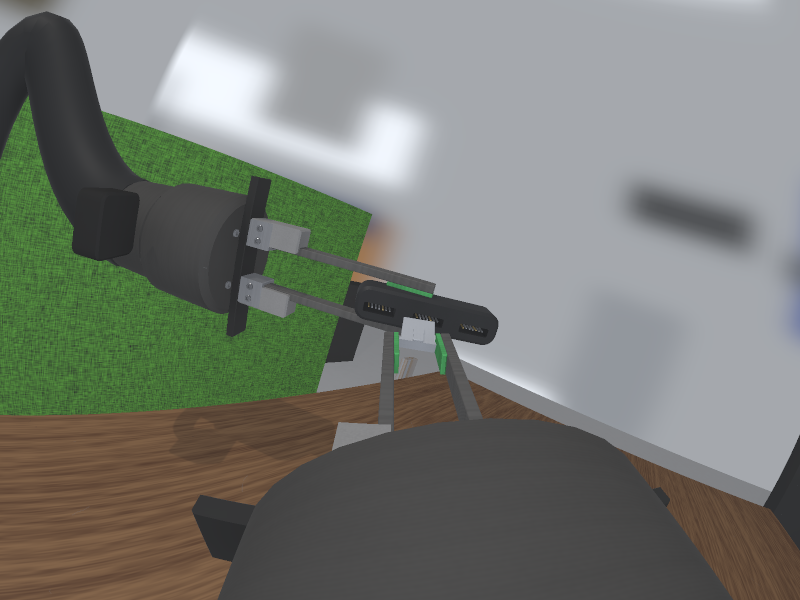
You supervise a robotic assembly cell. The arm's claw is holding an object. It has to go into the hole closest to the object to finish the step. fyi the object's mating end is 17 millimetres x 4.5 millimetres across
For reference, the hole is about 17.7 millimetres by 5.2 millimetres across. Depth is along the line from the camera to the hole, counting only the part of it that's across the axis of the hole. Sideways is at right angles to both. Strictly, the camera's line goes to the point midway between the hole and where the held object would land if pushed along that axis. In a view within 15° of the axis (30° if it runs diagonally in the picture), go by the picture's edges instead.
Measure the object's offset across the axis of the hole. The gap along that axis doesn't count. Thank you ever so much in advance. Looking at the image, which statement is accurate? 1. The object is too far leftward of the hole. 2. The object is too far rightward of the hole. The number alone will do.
1

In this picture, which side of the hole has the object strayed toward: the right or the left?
It has strayed toward the left.

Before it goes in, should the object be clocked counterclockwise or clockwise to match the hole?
clockwise

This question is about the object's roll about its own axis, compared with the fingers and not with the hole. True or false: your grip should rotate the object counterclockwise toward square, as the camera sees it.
True

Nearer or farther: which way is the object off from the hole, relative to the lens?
Nearer

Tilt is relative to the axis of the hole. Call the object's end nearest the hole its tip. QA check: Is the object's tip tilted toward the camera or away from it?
The tip is tilted 10° toward the camera.

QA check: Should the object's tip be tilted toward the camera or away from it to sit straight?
The tip should be tilted 10° away from the camera.

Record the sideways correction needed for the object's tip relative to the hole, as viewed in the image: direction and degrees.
Left, 13°

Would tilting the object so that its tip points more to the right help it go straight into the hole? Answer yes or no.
no

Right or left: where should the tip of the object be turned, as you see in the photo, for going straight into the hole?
left
